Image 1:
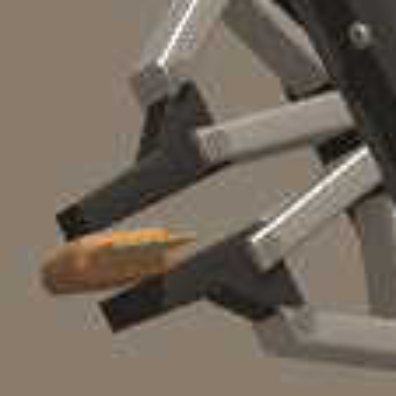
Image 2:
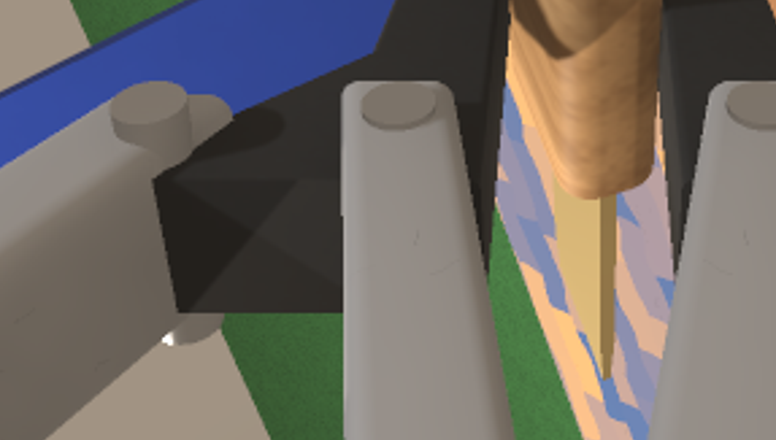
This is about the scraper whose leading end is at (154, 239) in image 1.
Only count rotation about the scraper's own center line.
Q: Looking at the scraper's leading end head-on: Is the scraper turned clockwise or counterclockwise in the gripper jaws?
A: Clockwise

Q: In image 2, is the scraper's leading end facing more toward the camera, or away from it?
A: Away

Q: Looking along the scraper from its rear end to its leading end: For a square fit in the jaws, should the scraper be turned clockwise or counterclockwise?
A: Clockwise

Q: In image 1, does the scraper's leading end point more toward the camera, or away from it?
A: Toward

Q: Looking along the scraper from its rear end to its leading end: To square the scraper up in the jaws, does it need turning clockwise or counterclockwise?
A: Clockwise

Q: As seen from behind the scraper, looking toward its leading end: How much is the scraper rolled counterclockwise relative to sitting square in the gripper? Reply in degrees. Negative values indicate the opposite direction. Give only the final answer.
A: 19
